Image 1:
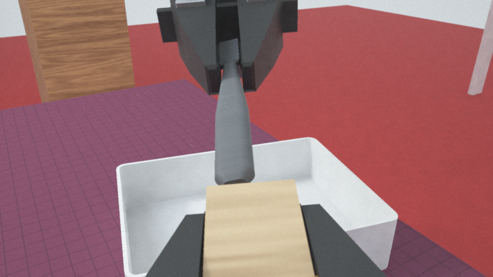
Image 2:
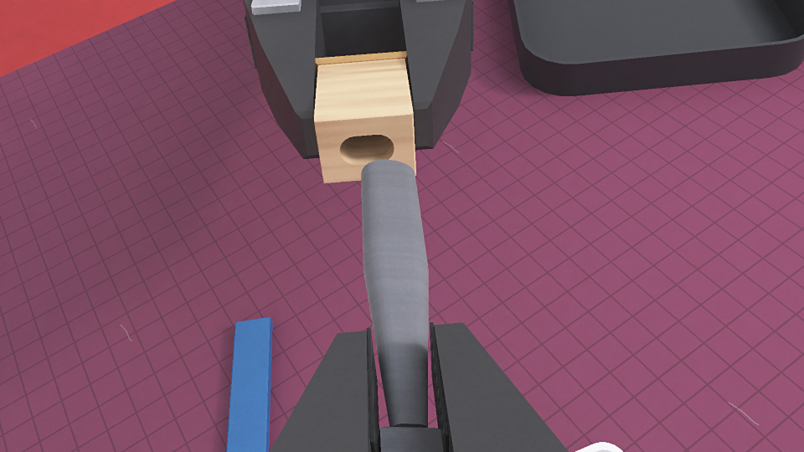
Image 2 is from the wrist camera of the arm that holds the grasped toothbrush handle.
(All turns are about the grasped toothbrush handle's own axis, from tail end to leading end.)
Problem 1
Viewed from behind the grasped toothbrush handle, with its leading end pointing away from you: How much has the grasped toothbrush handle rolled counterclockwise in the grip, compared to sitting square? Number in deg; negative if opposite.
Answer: -11
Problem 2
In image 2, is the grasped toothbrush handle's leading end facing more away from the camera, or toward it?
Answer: Away
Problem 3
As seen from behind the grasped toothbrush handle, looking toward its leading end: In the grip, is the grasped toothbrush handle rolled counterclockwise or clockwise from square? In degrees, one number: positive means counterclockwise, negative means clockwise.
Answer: -11
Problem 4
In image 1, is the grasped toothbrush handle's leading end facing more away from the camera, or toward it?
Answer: Toward
